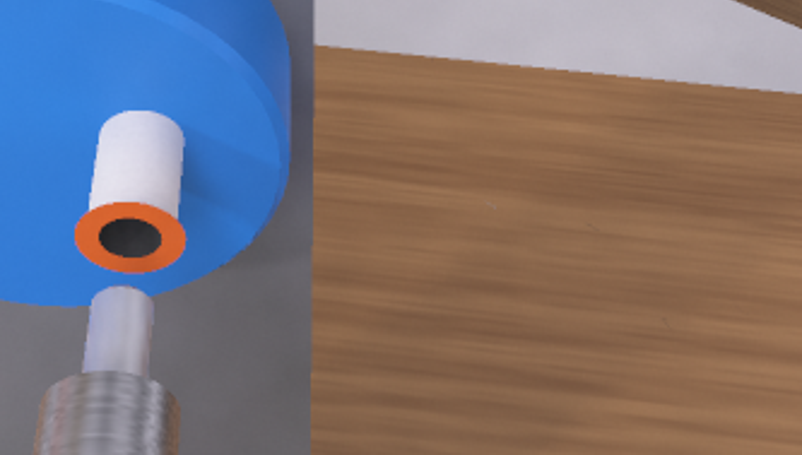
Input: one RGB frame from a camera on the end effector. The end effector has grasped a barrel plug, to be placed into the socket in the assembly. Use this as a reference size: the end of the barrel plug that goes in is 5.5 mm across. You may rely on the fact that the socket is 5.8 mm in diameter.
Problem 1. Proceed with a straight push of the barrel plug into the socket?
Yes. It's lined up and straight, so push it straight in.
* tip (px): (123, 298)
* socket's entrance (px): (130, 238)
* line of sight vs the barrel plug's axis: 54 degrees
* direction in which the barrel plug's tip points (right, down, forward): [0.00, -0.61, 0.79]
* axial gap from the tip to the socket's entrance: 0.0065 m
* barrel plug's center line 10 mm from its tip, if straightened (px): (111, 400)
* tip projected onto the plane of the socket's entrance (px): (130, 238)
